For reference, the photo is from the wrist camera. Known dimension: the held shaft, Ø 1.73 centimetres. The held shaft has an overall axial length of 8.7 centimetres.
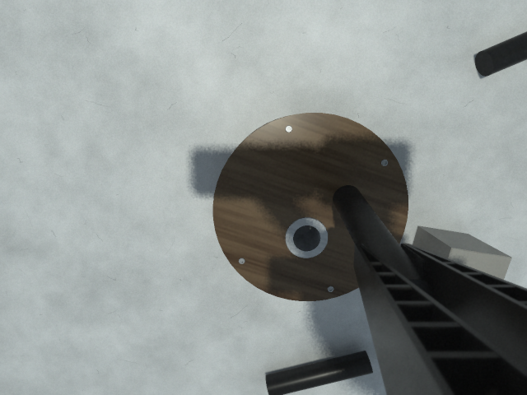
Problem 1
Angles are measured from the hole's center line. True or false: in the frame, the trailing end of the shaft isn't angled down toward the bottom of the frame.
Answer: False
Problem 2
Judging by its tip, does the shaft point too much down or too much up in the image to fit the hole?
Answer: up
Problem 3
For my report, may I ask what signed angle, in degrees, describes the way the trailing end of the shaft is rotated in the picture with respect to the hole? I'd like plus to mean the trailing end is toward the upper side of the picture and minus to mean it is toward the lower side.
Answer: -12°
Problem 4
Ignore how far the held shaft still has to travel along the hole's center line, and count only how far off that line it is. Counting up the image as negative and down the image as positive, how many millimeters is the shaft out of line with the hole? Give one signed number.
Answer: -28.8 mm
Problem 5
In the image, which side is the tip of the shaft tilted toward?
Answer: Left
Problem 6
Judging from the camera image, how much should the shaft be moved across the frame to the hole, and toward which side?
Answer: 22.9 mm toward the left
